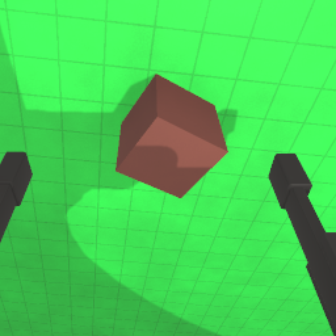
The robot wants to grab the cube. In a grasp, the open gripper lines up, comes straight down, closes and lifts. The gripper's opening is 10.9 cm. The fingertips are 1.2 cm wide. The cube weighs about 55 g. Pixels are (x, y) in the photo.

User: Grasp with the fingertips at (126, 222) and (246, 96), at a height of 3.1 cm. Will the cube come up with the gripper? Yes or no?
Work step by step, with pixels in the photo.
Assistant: Way in: clear.
The fingers overlap it by 0.9 cm from their tips.
Width at the pads: 3.9 cm
Once gripped, the pads press on it head-on.
Weight: about 55 g
Center of mass: (168, 135), 1.1 cm horizontally from the middle of where it's gripped
The pads can hold that.
Answer: Yes
